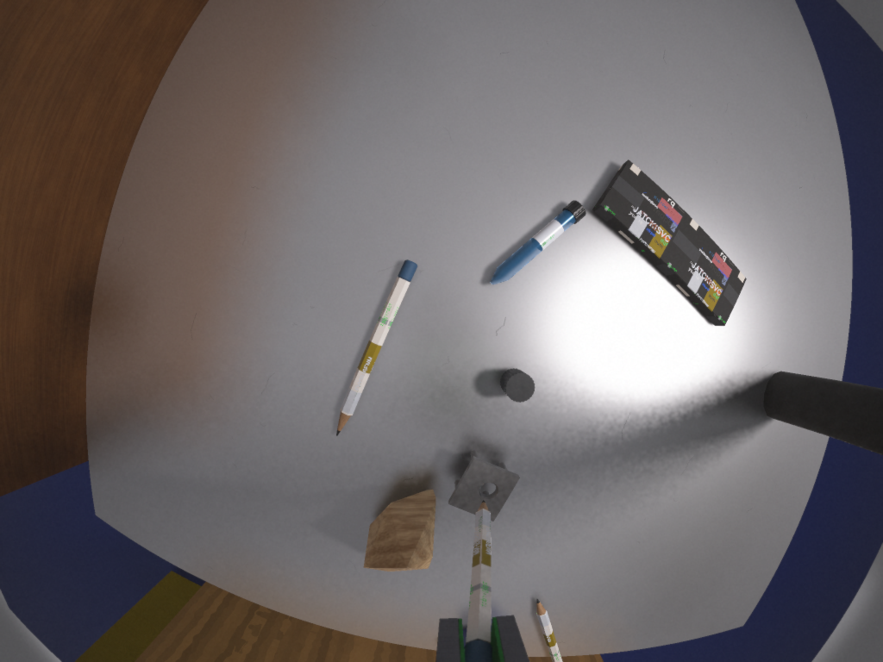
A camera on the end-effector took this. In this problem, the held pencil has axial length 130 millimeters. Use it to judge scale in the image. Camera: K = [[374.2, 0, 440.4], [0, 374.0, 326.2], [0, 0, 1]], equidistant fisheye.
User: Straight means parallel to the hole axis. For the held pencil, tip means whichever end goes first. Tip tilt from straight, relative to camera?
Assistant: 2° away from the camera.
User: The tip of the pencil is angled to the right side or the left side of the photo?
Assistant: It is angled to the right side.
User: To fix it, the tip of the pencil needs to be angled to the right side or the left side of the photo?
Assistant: It needs to be angled to the left side.
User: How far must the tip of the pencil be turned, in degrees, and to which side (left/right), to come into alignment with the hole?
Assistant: 6 degrees, left
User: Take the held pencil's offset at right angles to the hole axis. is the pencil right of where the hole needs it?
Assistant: no
